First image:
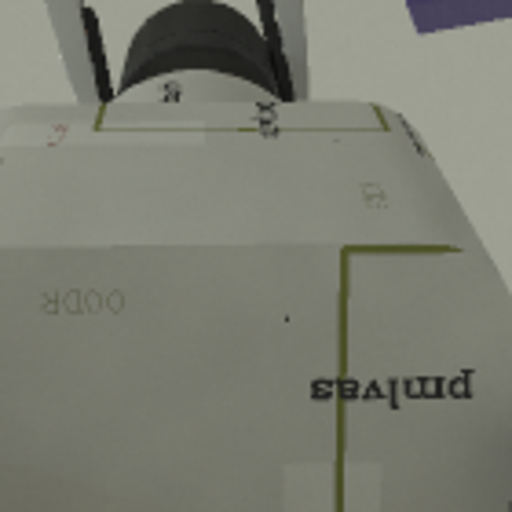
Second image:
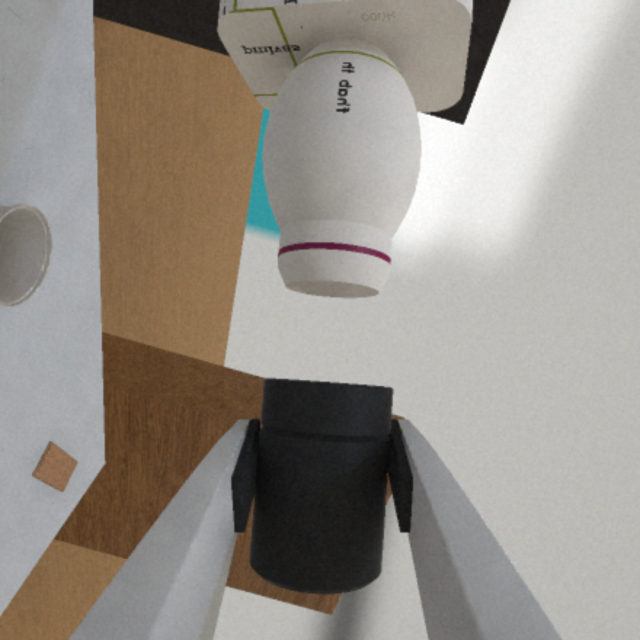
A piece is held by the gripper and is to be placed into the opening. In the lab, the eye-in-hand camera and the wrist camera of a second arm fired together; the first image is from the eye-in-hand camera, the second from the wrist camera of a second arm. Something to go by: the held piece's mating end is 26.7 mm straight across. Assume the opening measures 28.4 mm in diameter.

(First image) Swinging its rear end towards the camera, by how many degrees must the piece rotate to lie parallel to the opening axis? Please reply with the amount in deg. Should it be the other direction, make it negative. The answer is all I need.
-0.1
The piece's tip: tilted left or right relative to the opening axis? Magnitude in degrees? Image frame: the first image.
0.0°
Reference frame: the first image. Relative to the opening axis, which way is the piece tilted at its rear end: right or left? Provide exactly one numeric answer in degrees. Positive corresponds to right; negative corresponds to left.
0.0
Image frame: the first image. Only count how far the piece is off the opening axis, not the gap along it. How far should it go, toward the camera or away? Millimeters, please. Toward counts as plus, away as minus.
-4 mm
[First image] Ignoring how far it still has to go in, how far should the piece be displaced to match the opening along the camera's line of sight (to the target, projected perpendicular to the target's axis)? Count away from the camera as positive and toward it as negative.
+4 mm
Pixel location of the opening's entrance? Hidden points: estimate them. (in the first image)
(197, 128)
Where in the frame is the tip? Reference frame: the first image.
(197, 142)
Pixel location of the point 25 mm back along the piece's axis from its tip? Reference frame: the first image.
(196, 193)
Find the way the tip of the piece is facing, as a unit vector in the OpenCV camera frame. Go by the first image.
[-0.03, -0.29, 0.96]
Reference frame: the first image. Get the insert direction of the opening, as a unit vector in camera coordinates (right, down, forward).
[-0.03, -0.29, 0.96]
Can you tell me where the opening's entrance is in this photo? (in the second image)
(329, 382)
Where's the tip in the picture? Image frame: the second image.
(332, 289)
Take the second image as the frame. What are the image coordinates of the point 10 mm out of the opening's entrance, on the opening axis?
(332, 341)
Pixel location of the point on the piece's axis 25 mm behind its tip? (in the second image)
(339, 187)
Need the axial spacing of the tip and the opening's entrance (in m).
0.022
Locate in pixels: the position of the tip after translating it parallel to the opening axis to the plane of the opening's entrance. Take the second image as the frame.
(325, 382)
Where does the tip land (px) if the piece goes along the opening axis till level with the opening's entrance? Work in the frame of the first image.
(197, 106)
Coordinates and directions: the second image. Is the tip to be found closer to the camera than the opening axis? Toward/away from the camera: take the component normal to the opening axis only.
Yes
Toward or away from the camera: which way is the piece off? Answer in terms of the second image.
Toward the camera
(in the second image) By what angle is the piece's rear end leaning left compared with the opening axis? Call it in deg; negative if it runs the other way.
0.0
